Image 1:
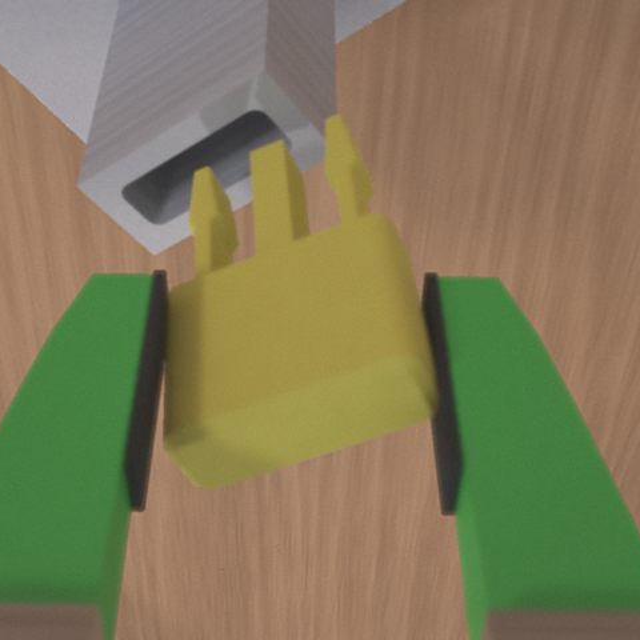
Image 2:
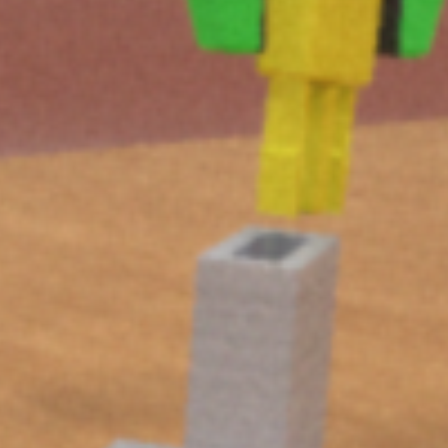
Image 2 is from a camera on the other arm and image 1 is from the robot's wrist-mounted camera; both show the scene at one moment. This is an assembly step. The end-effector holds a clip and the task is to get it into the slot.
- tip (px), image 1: [276, 162]
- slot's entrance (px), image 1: [204, 170]
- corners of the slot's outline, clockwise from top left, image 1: [115, 191], [258, 105], [297, 148], [156, 228]
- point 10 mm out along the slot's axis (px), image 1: [198, 229]
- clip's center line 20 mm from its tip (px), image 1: [288, 285]
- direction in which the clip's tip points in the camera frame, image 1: [-0.06, -0.69, 0.72]
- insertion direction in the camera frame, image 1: [0.02, -0.73, 0.69]
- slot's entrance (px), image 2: [272, 246]
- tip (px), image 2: [300, 212]
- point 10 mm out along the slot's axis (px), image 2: [277, 173]
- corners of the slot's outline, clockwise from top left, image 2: [227, 256], [265, 231], [314, 237], [280, 262]
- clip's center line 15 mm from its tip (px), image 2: [312, 105]
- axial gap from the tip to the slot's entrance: 3 mm
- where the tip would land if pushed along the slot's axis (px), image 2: [298, 237]
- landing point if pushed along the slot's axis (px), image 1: [277, 142]

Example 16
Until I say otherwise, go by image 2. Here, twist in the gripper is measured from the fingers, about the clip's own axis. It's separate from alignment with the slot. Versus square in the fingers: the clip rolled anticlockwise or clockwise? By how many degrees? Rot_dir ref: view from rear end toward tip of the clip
anticlockwise, 24°

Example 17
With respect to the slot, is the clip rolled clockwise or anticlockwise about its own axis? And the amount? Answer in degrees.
clockwise, 13°

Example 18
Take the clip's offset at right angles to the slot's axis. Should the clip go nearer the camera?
Yes

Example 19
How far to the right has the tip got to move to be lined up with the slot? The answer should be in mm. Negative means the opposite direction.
-4

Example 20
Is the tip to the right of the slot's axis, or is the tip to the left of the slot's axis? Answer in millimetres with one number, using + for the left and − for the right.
-4

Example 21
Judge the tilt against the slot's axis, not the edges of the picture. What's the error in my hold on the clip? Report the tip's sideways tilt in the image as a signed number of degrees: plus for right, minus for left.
-2°

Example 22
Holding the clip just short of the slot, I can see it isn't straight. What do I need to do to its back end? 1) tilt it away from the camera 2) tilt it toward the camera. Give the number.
2

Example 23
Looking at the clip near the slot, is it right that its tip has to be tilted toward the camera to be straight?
No

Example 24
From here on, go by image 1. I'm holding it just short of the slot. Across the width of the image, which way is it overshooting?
To the right.

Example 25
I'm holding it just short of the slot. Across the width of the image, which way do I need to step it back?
To the left.
